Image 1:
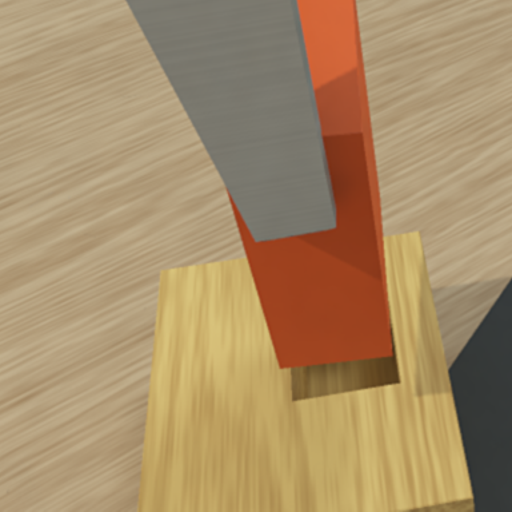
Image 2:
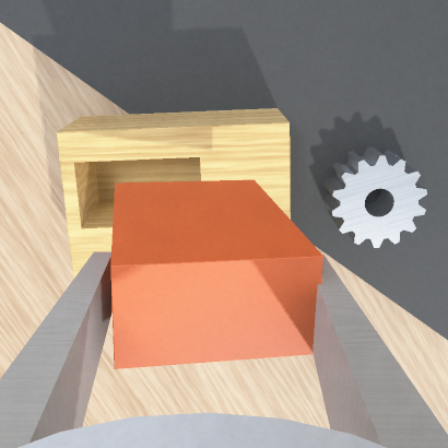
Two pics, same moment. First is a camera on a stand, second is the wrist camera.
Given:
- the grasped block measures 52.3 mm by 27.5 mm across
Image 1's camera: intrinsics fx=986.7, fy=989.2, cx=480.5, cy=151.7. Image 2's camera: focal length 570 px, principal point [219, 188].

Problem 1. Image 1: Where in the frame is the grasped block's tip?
[333, 276]
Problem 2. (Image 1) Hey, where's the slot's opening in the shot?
[340, 319]
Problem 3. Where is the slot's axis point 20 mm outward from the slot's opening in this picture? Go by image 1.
[331, 273]
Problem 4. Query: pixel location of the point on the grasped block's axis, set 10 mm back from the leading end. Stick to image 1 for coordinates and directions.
[329, 253]
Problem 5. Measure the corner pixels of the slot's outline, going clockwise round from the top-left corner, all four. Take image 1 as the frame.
[286, 264], [381, 249], [401, 383], [292, 401]
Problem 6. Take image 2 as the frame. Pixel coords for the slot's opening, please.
[139, 193]
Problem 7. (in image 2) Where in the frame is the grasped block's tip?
[185, 216]
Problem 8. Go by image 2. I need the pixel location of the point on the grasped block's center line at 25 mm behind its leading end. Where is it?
[193, 238]
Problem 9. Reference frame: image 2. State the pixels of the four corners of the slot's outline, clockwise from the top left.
[74, 162], [199, 157], [203, 223], [81, 228]
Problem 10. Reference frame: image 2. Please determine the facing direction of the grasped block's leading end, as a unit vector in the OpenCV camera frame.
[-0.16, -0.26, 0.95]
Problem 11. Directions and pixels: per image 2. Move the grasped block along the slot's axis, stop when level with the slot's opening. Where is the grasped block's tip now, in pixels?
[189, 187]
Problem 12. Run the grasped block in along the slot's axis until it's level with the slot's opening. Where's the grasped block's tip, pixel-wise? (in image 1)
[351, 376]
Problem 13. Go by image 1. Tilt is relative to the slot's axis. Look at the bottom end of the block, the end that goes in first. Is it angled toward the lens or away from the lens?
away
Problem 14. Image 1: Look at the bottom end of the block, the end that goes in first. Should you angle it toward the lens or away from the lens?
toward
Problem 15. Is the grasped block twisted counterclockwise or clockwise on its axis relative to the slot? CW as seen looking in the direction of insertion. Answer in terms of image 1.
clockwise
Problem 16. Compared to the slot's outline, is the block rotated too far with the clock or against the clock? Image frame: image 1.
with
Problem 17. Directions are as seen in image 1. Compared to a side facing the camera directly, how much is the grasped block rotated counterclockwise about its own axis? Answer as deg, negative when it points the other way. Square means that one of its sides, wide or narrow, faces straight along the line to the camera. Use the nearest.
-7
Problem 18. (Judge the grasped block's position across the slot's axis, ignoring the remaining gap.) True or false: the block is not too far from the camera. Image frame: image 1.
True
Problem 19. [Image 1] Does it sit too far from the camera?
No.
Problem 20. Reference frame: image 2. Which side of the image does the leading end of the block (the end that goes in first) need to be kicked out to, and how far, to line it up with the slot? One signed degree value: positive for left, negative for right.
-8°
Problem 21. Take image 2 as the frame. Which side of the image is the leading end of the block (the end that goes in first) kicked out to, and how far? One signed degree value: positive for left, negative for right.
8°
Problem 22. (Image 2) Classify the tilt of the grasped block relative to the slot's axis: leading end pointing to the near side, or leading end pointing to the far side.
far side
